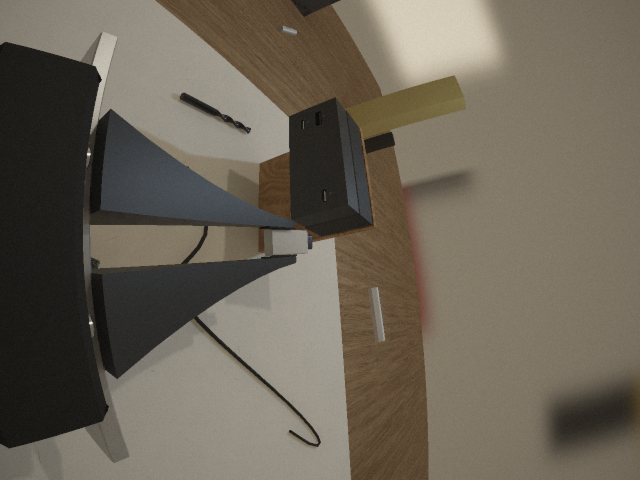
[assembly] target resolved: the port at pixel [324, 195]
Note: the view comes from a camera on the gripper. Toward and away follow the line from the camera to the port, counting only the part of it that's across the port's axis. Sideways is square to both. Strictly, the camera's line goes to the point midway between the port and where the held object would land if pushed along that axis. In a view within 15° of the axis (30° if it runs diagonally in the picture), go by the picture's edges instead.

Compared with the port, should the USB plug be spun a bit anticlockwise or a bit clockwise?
anticlockwise
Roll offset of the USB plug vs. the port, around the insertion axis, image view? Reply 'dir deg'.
cw 9
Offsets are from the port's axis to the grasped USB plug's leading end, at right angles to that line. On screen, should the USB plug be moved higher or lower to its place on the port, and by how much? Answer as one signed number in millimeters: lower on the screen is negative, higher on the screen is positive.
+27 mm
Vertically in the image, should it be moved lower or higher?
Higher
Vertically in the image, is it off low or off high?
Low
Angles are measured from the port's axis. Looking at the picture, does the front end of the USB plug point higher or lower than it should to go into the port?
higher
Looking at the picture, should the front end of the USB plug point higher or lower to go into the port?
lower
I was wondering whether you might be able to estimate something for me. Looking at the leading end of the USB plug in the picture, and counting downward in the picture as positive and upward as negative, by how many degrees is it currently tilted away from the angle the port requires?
-12°
